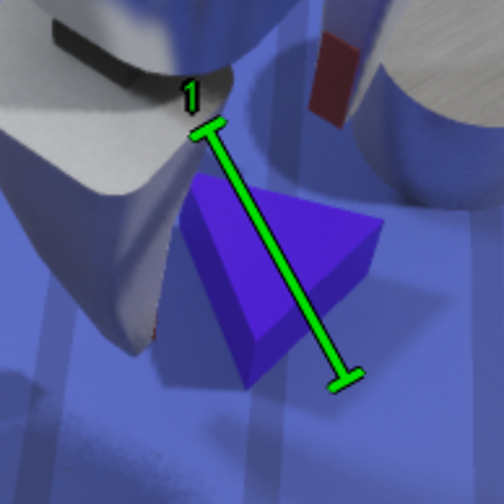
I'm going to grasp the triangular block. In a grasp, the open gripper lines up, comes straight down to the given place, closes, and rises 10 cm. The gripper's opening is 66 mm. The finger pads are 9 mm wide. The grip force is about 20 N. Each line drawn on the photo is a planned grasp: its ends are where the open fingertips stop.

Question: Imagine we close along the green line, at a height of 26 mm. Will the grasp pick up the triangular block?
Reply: No.
